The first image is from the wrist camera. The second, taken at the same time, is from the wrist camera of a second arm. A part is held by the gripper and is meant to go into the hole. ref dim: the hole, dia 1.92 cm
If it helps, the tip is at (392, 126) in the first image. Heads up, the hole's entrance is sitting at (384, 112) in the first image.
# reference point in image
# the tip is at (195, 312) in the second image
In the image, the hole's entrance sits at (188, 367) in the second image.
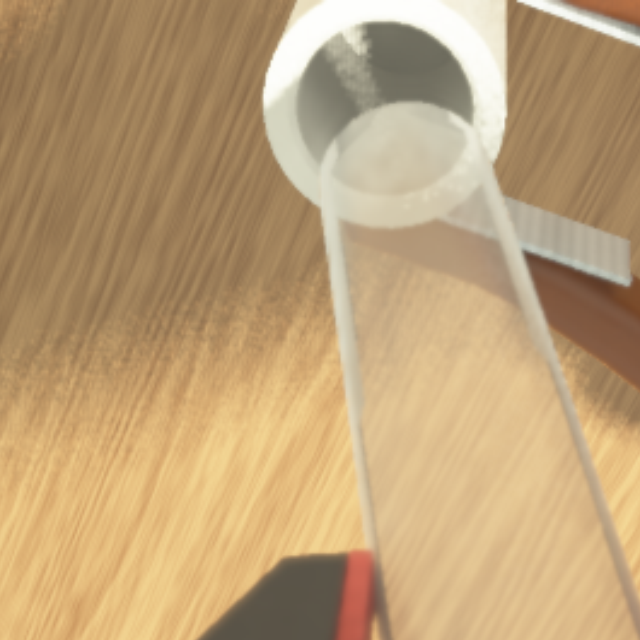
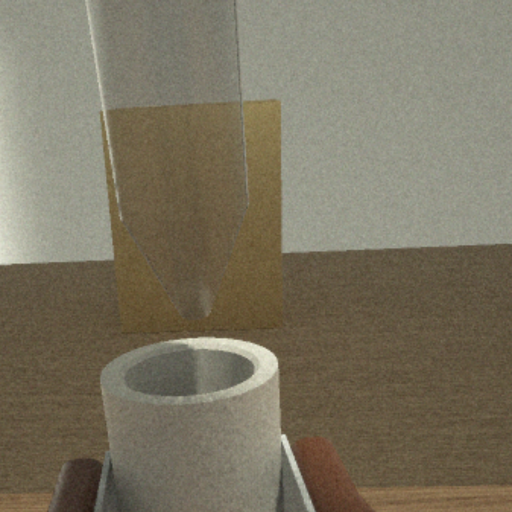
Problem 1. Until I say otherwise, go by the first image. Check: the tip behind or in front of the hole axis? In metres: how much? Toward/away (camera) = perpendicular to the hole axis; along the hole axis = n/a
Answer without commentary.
In front, 0.001 m
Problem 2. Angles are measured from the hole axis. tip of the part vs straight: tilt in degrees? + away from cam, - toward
-3°
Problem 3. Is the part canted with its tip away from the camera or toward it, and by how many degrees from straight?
Tip toward the camera, 3°
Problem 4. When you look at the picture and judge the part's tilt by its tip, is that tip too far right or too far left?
The tip is too far left.
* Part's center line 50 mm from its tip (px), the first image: (448, 367)
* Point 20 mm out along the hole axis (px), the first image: (372, 175)
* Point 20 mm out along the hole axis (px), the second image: (176, 229)
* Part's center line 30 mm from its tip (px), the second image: (170, 84)
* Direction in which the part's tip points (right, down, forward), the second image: [0.10, 0.84, 0.53]
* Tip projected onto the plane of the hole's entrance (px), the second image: (199, 368)
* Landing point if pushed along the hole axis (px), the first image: (396, 101)
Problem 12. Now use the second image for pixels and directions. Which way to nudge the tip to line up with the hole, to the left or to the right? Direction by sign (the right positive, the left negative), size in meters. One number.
-0.002
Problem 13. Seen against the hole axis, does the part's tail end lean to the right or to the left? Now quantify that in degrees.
Left, 1°
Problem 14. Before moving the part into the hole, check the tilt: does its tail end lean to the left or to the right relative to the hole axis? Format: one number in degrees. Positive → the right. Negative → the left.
-1
